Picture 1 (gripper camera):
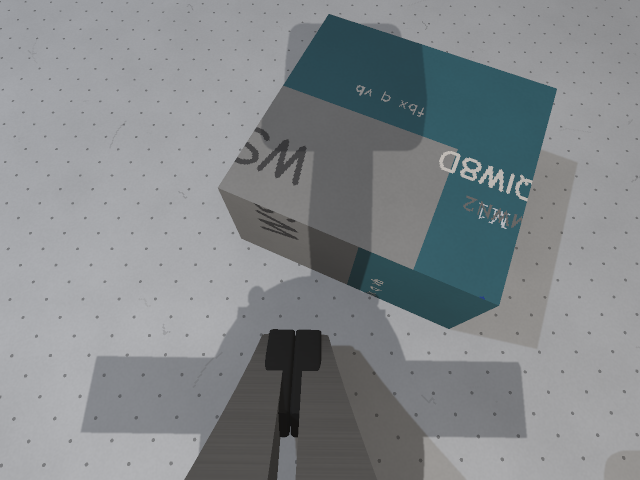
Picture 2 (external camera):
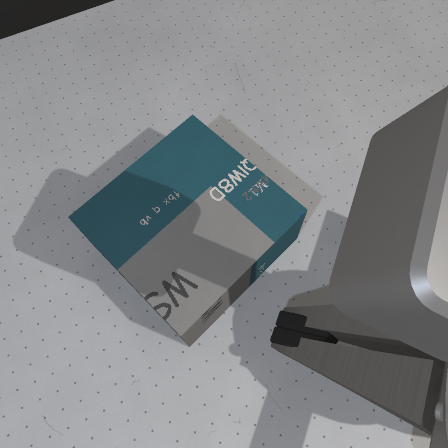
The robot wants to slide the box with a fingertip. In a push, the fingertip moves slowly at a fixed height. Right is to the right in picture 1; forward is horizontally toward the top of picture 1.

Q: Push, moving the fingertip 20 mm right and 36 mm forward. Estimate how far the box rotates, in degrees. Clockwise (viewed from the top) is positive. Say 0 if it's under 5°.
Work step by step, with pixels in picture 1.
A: The push goes from (295, 341) to (358, 228).
In picture 1, it goes mostly up.
The center of mass is at (387, 169). Projected to the push's height, it's at (384, 178).
The push's line passes through the center of mass.
Pushing up, through the center of mass, slides it with almost no turn.
Answer: 0

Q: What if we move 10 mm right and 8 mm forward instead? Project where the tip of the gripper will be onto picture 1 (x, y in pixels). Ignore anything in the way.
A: (330, 313)

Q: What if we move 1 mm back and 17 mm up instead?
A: (292, 336)
